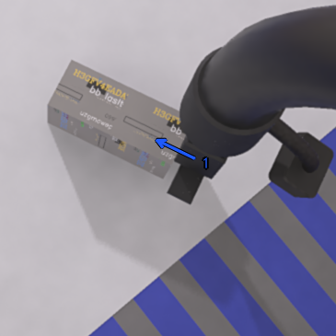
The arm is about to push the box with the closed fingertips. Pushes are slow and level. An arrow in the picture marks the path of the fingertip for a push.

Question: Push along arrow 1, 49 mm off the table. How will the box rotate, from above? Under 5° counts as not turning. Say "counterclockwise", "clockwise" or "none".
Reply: none
